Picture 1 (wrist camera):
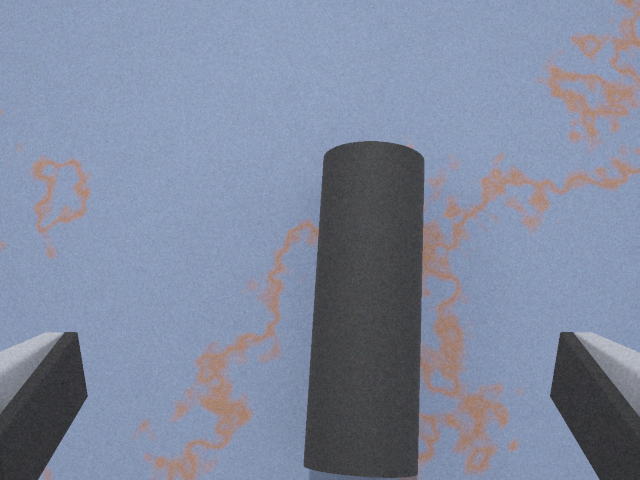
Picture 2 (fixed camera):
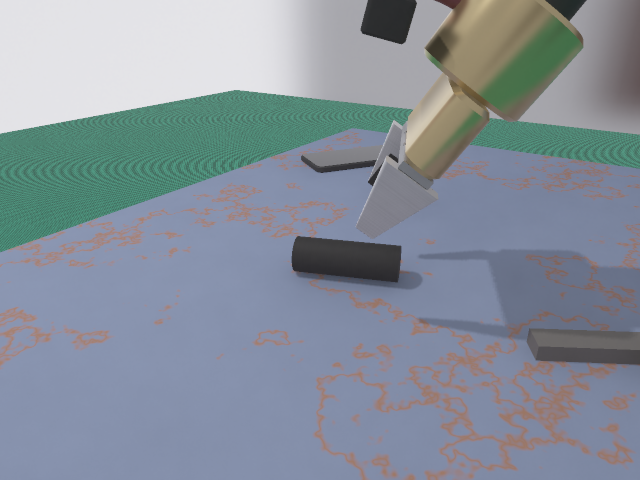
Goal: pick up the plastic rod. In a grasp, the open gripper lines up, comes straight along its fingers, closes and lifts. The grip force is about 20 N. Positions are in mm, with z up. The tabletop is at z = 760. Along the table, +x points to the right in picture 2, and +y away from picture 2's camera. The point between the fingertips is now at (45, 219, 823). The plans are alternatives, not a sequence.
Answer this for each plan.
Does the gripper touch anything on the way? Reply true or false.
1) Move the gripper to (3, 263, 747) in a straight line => true
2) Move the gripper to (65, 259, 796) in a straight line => false
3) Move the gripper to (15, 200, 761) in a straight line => true
